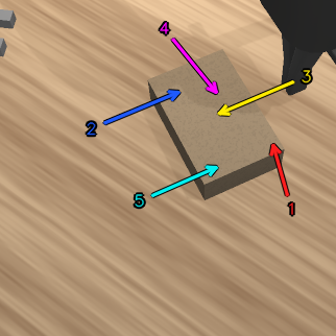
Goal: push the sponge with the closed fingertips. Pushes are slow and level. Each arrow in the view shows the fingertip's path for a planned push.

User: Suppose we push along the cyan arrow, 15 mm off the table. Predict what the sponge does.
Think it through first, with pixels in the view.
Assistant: The push goes from (152, 195) to (216, 167).
In the view, it goes mostly right.
The center of mass is at (213, 122).
The push's line passes below the center of mass.
Pushing right, below the center of mass, turns it counterclockwise.
Answer: It slides, and turns counterclockwise by about 15° (seen from above).
